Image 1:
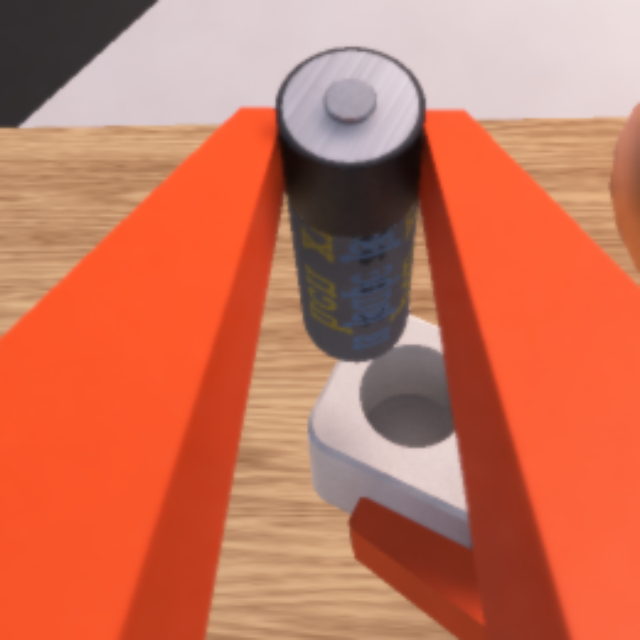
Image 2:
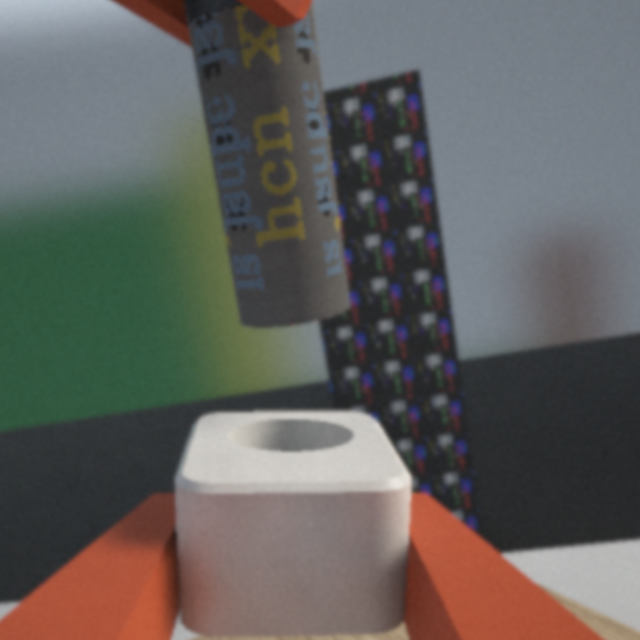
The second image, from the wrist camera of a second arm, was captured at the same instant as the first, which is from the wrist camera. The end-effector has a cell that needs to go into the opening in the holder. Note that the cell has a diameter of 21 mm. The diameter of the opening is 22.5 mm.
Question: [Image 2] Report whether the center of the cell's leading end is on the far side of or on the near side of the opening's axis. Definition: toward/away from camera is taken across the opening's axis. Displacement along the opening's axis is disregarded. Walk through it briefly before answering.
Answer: Image 2: tip at (295, 315), opening at (291, 433)
Image 1: tip at (355, 310), opening at (413, 393)
Let g be the gap along the axis, d the offset away from image 2's camera, and s the offset to the right in image 2
s ≈ 0.7 mm
In image 2 it looks 22.4 mm out along the axis: 0.97 g + 0.26 d = 22.4
In image 1 it looks -12.7 mm across the axis (right is positive): -0.93 d + 0.36 s = -12.7
Solving: g = 19.4 mm, d = 13.9 mm
=> Far side

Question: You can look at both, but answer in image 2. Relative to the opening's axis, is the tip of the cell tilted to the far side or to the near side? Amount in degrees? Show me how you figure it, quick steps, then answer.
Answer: If it were straight, the cell would be seen about 84° from end-on
It's seen about 80° from end-on
Its tail end leans 84 - 80 = 4° to the near side, so its tip points to the far side
=> Far side, 4°

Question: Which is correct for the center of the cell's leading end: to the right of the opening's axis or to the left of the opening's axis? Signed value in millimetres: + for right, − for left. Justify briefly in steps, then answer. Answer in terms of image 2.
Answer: Tip at (295, 315), opening at (291, 433)
Gap along the axis ≈ 19.4 mm
Pushed straight in, it lands at (294, 415)
Its miss has a component of 3.9 px right
Scale that way ≈ 5.35 px/mm
Offset = 3.9 / 5.35 = 0.7 mm
=> +0.7
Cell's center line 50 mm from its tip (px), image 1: (352, 179)
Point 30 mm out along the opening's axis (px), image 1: (419, 311)
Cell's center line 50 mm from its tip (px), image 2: (250, 21)
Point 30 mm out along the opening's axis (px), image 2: (291, 261)
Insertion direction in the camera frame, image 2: [0.00, 0.97, 0.26]
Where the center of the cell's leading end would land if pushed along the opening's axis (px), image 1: (355, 362)

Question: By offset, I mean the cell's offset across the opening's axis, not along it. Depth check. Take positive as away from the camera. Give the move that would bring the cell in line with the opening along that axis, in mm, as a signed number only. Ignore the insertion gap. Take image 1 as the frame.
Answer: -6.5
